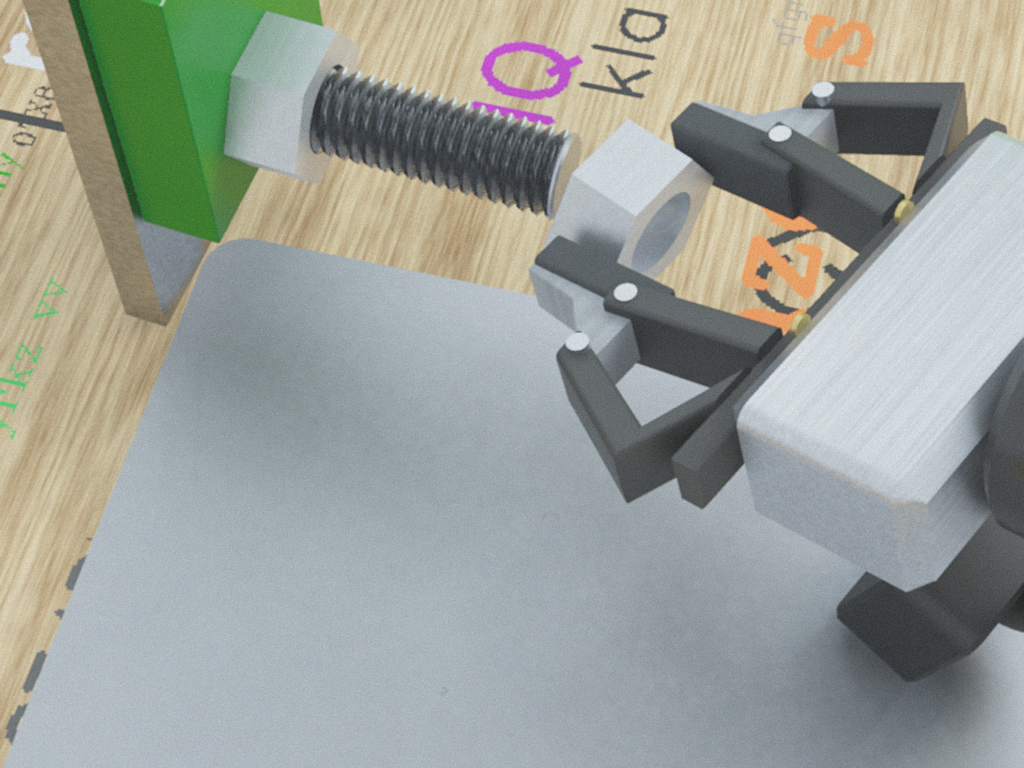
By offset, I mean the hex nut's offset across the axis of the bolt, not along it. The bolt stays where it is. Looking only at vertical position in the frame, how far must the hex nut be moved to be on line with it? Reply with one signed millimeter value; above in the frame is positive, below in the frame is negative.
+1.2 mm
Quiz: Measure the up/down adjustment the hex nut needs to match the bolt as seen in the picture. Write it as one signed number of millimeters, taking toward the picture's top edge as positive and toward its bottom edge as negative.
+1.2 mm
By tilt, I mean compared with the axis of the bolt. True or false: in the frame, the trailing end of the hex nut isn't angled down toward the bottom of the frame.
False
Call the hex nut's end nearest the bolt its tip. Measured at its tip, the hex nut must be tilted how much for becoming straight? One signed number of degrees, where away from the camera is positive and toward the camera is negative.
-11.6°
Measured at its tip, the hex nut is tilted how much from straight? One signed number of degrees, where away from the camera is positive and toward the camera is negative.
+11.6°
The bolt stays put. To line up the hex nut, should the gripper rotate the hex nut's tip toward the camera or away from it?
Rotate the tip 11.6° toward the camera.
